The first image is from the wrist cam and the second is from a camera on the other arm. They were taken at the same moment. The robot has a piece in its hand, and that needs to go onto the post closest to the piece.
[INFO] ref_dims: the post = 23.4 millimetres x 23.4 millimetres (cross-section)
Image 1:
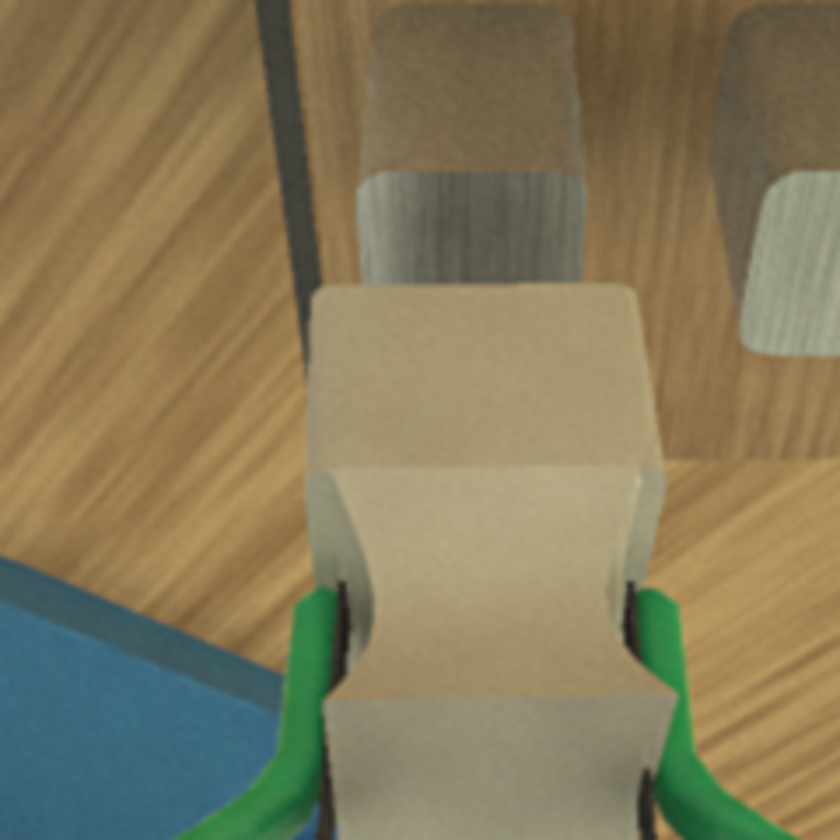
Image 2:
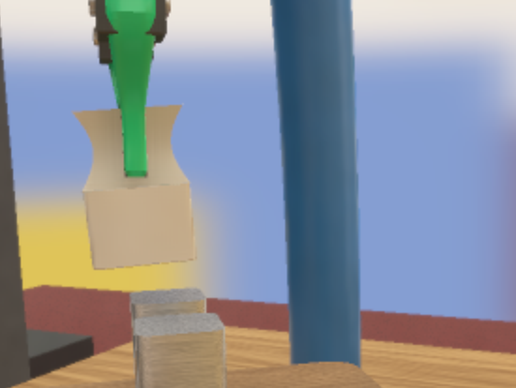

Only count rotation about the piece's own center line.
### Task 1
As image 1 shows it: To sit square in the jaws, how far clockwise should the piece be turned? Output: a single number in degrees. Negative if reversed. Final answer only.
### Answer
-2
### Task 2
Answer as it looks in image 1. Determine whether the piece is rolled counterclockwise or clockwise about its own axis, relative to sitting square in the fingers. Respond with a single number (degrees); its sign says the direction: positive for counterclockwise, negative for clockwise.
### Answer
-2
